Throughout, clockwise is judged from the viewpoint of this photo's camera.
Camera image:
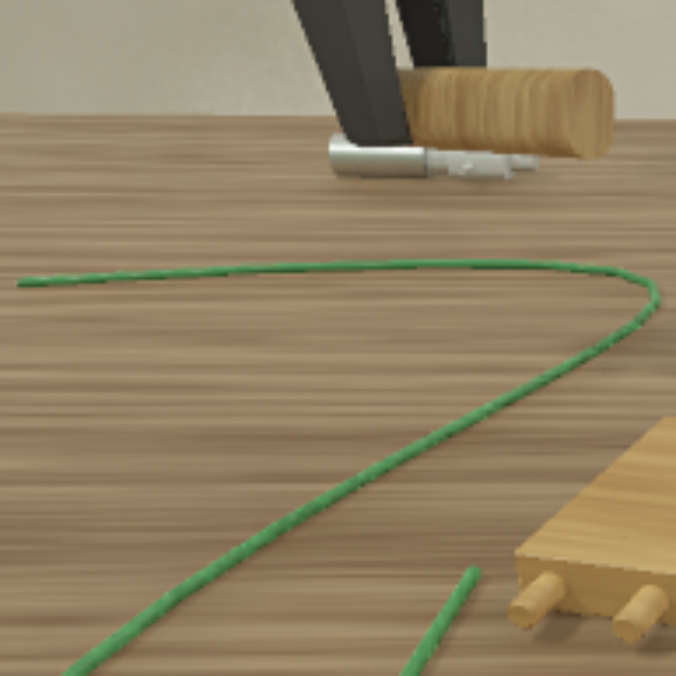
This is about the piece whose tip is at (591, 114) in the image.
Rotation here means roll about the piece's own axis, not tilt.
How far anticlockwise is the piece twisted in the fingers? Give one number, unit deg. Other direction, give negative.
-15
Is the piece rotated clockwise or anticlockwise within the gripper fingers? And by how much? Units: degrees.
Clockwise, 15 degrees
